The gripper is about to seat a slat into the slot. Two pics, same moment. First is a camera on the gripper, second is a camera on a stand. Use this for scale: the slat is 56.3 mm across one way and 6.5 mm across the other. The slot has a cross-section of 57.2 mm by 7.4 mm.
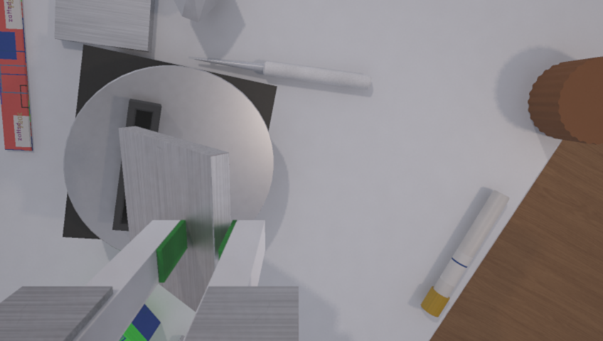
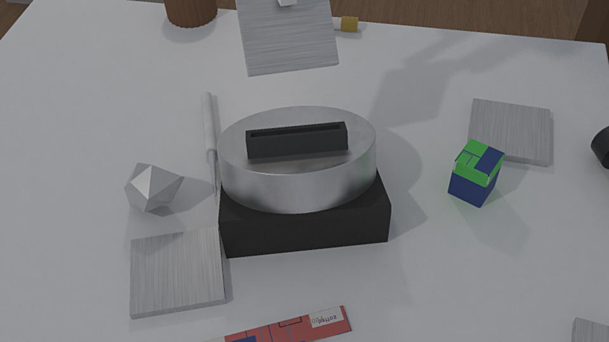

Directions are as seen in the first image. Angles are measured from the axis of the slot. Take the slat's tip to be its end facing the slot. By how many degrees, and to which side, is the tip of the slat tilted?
27° to the left

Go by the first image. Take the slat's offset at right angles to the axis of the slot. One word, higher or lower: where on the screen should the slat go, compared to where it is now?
higher

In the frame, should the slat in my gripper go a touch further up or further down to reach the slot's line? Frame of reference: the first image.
up

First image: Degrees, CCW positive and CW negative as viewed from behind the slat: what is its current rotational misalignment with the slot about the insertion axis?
12°
